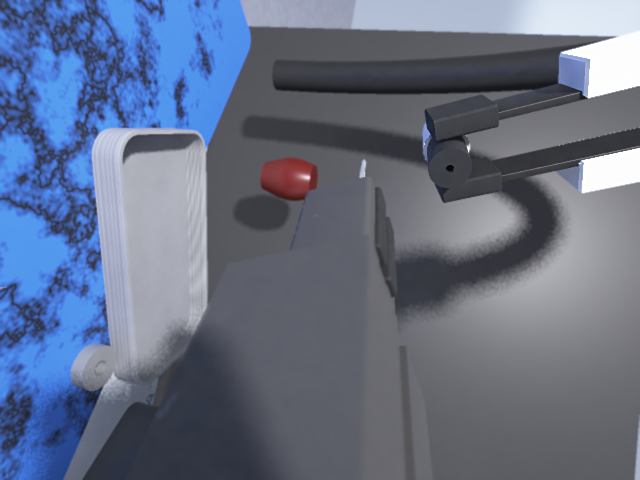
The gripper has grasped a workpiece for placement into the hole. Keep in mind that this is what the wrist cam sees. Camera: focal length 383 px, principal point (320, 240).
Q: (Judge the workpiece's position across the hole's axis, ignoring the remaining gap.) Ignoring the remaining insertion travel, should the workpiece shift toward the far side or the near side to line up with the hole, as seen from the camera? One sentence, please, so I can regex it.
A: It should shift toward the far side.
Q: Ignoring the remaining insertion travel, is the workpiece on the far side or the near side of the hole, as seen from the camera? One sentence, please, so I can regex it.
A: It is on the near side.
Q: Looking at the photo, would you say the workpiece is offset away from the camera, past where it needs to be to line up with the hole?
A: No
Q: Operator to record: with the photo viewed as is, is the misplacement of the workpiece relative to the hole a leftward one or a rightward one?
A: Leftward
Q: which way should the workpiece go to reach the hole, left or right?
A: right
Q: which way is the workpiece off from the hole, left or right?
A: left
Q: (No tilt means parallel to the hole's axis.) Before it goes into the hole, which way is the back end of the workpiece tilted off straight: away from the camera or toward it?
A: The back end is tilted 6° away from the camera.
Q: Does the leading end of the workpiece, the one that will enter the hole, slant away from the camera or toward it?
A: toward
